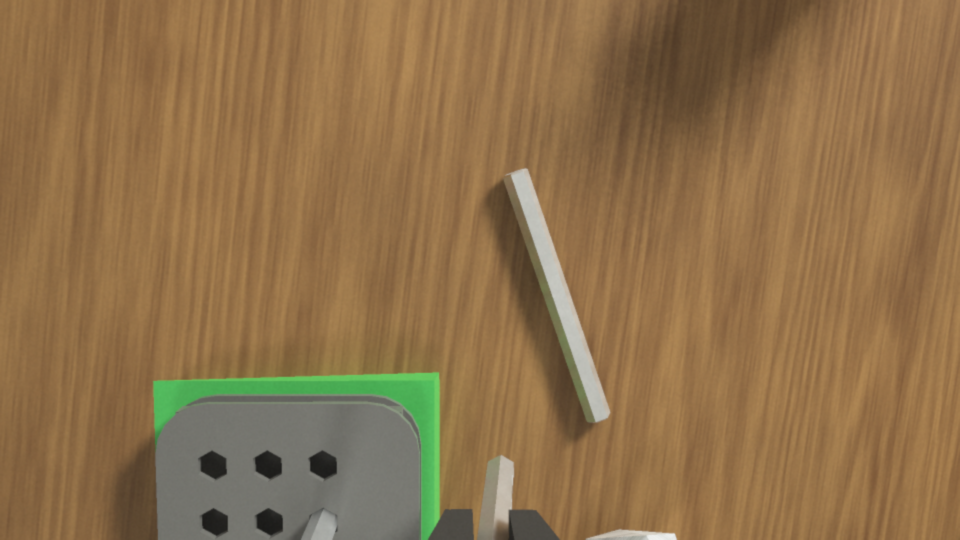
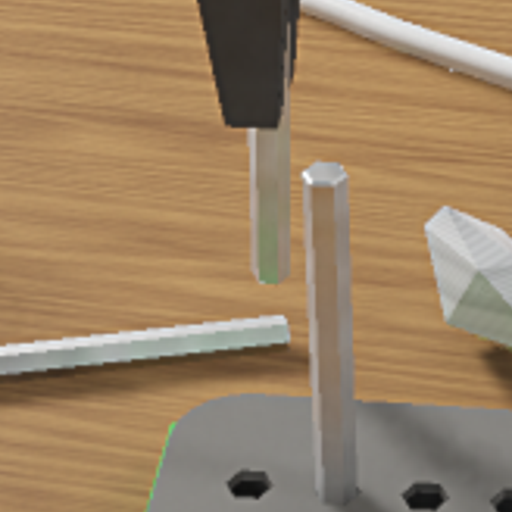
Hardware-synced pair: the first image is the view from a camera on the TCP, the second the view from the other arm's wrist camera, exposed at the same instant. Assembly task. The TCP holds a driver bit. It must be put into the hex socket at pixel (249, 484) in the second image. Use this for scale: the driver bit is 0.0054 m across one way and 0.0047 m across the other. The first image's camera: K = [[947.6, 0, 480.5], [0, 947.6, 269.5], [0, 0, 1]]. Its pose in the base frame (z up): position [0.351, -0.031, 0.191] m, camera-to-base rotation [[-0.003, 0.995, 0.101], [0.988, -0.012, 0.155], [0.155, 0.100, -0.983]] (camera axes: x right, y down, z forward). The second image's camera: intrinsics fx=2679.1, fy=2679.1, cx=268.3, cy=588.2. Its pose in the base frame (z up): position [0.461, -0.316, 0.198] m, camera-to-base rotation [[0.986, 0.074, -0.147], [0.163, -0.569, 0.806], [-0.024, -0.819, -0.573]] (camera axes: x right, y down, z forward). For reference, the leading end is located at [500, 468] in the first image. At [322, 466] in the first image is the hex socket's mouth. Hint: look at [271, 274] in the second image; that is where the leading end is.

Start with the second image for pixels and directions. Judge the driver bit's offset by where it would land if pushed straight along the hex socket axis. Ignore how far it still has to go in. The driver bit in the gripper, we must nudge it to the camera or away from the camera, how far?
To the camera, 33.4 mm.

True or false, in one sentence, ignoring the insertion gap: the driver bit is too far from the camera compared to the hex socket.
True, it is too far from the camera.

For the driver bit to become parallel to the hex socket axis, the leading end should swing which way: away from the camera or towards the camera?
Towards

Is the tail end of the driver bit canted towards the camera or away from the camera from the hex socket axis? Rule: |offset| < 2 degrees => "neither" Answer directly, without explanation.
Towards

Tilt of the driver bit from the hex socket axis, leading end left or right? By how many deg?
Left, 2 degrees

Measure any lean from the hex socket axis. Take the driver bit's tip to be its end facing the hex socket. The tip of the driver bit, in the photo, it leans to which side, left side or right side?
left
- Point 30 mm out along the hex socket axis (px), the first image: [294, 523]
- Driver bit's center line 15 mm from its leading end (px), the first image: [497, 500]
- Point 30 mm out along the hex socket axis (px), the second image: [236, 294]
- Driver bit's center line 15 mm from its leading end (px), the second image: [270, 186]
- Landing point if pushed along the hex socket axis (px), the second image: [274, 324]
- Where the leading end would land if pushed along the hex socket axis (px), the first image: [498, 454]

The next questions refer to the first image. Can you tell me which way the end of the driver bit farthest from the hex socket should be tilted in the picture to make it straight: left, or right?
Right
